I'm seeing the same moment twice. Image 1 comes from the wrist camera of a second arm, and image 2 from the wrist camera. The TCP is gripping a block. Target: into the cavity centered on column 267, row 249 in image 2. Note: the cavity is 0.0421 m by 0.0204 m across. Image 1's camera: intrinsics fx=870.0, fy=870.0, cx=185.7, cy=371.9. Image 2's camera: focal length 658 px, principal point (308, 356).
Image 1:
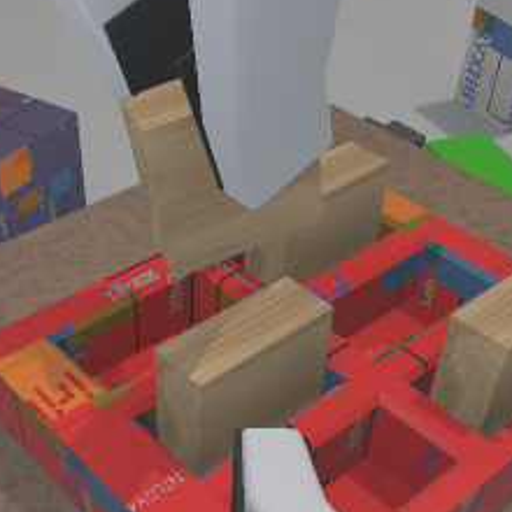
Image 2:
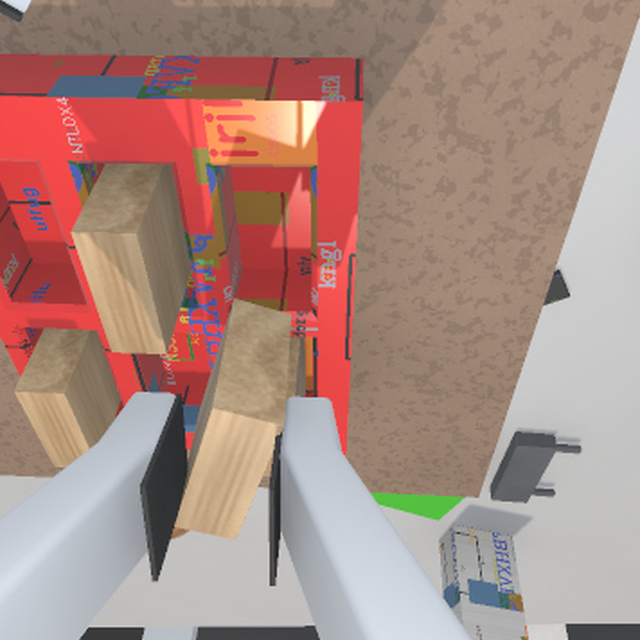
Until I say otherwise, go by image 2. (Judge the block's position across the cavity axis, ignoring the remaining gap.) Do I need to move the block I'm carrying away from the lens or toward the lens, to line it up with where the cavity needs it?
I need to move it toward the lens.

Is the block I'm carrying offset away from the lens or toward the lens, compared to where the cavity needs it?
It's offset away from the lens.

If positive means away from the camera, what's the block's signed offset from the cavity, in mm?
+20.8 mm

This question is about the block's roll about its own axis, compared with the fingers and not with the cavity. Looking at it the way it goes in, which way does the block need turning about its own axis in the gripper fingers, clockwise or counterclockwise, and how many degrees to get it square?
18° counterclockwise

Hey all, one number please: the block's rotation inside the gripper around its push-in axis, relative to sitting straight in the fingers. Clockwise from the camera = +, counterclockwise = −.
18°

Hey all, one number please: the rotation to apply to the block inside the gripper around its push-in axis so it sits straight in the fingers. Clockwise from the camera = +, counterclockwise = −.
-18°

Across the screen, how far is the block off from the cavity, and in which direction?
1.1 mm to the left

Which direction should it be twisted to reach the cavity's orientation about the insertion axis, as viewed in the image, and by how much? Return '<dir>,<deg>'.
counterclockwise,19

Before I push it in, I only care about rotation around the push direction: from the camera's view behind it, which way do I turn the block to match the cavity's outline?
Counterclockwise

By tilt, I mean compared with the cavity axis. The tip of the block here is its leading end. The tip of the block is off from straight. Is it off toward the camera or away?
away

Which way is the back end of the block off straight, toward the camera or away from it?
Toward the camera, by 10°.
